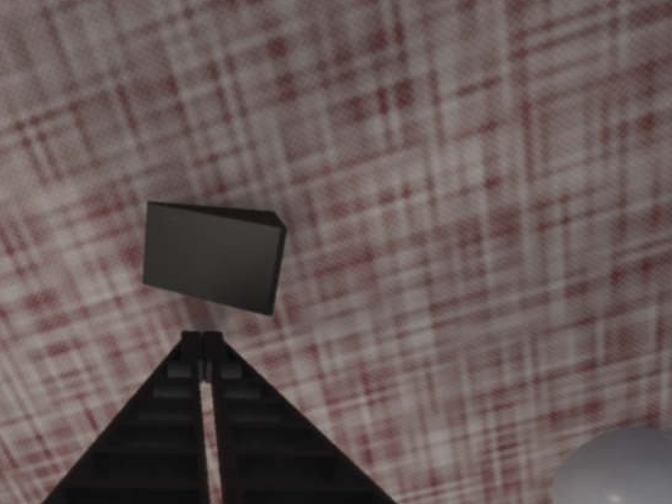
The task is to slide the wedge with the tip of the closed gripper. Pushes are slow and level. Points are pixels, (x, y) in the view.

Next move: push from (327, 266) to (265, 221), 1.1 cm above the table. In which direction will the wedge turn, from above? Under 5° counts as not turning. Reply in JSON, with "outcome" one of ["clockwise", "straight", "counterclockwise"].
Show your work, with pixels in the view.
In the view, it goes mostly left.
The center of mass is at (224, 255). Projected to the push's height, it's at (225, 259).
The push's line passes above the center of mass.
Pushing left, above the center of mass, turns it counterclockwise.
Answer: {"outcome": "counterclockwise"}
